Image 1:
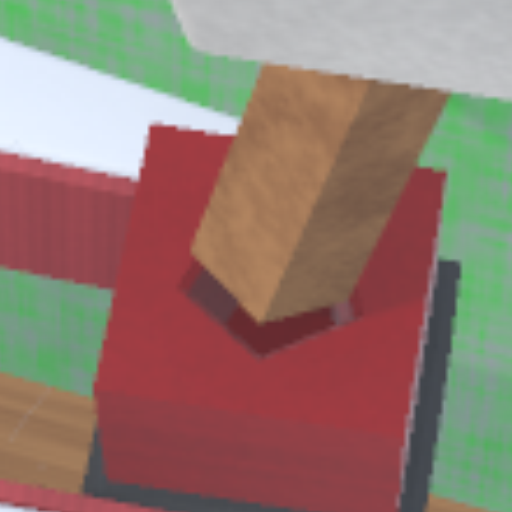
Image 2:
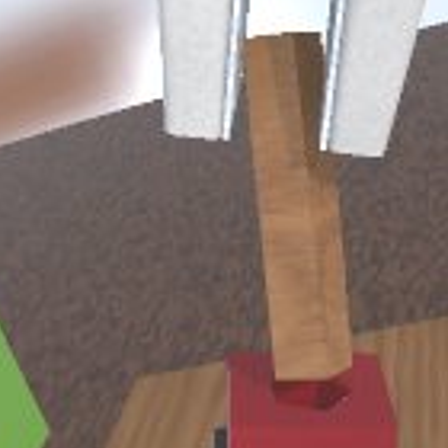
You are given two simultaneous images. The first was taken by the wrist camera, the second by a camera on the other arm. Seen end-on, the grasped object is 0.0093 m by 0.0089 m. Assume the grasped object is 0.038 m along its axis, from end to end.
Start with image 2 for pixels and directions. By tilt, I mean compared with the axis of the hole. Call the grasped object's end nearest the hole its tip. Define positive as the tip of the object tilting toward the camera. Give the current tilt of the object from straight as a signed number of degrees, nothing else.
14
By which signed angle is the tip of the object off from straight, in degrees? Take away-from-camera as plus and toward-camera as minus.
-14°
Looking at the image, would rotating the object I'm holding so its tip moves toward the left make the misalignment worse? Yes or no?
No
